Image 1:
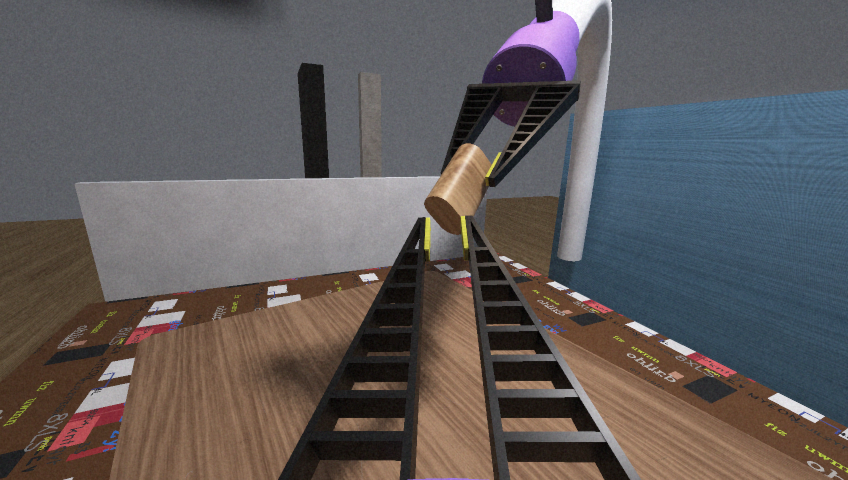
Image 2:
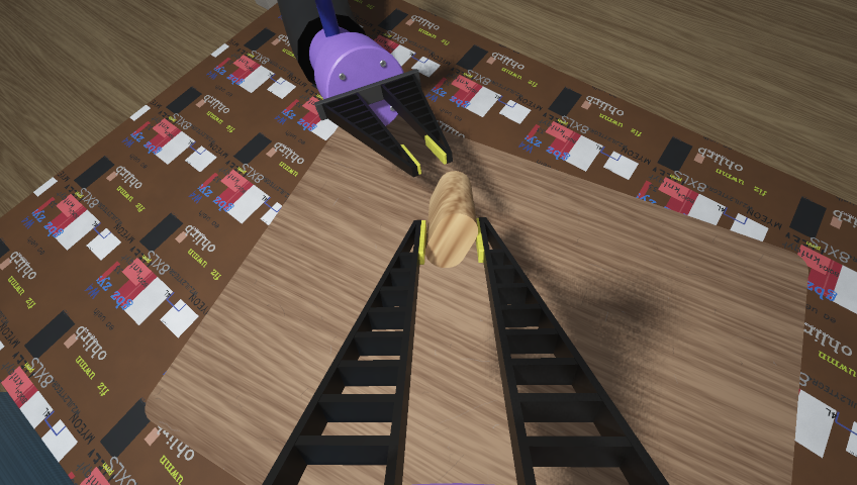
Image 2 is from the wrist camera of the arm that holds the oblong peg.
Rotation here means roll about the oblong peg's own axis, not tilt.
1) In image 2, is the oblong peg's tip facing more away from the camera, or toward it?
Away
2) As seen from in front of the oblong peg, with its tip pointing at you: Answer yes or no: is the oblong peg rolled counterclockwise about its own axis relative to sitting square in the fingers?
Yes
